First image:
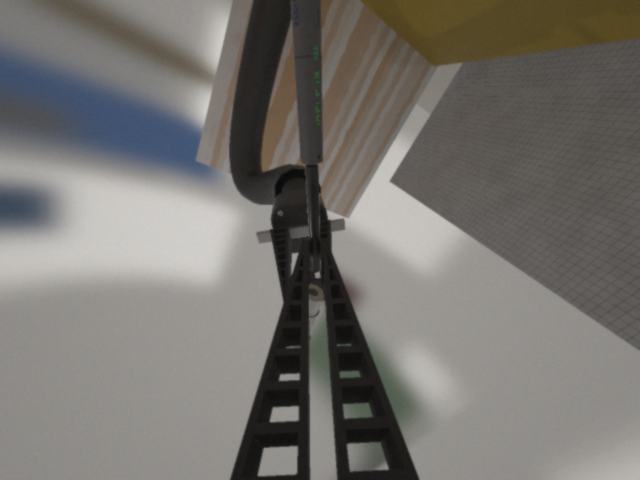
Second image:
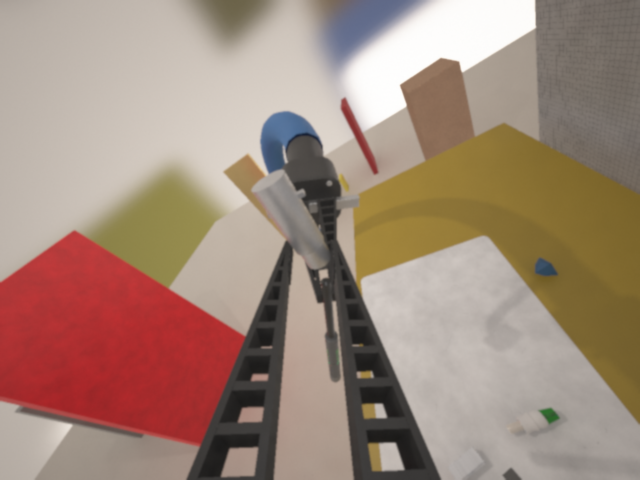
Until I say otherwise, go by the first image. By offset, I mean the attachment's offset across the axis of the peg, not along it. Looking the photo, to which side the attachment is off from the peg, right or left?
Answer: Left

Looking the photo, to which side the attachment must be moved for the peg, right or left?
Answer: Right

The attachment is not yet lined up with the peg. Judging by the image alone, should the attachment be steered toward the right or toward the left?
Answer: Toward the right

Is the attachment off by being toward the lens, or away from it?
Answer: Toward the lens, 5.6 mm.

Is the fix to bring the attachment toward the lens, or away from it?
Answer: Away from the lens, 5.6 mm.

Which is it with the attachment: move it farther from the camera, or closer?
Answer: Move it farther from the camera, 5.6 mm.

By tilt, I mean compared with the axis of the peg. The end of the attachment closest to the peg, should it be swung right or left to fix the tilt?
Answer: It should be swung left.

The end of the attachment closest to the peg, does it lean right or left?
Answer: It leans right.

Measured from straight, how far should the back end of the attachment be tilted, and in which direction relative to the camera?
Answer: 2.3°, away from the camera

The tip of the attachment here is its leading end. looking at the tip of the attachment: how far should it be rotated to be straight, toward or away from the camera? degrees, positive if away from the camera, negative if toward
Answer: -2.3°

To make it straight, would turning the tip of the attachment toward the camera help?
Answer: Yes
